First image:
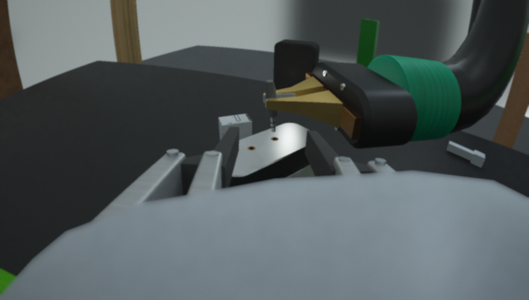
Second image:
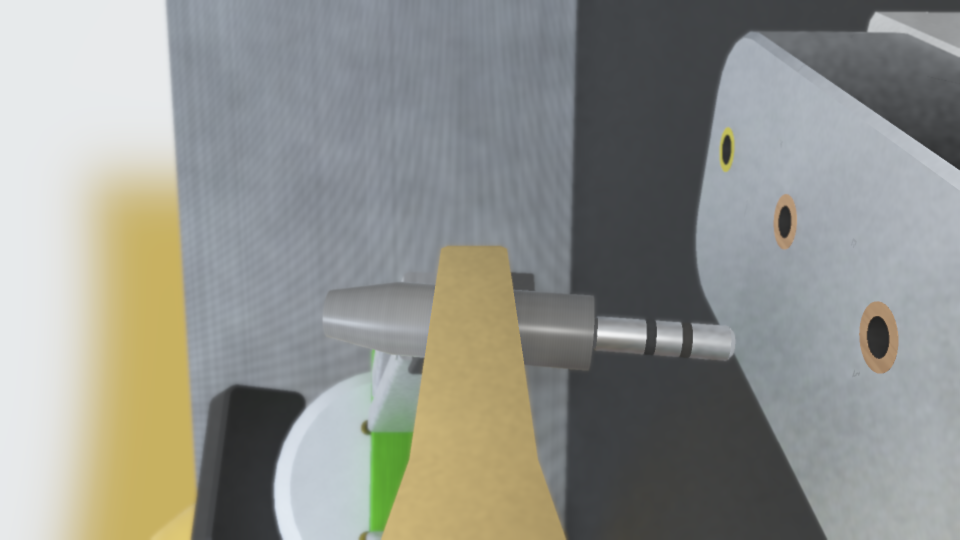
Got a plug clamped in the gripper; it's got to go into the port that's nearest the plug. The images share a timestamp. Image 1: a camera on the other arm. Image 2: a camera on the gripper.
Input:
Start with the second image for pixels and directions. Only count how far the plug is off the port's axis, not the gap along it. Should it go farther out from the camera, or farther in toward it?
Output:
Farther in toward the camera, 7 mm.
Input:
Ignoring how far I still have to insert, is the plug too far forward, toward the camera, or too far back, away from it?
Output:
It's too far back.
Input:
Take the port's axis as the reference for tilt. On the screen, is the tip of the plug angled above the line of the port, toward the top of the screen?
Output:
No
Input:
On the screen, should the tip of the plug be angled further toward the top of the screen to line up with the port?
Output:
Yes
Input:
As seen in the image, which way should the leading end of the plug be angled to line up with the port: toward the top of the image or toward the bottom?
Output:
top
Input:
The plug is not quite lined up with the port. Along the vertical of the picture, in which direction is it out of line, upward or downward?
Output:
Downward
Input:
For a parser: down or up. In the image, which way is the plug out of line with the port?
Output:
down
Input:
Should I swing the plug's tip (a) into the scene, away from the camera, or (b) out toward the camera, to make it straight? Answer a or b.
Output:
a
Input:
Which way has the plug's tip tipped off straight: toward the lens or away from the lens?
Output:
Toward the lens, by 4.6°.
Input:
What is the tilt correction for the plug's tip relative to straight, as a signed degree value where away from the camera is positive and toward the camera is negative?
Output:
+4.6°
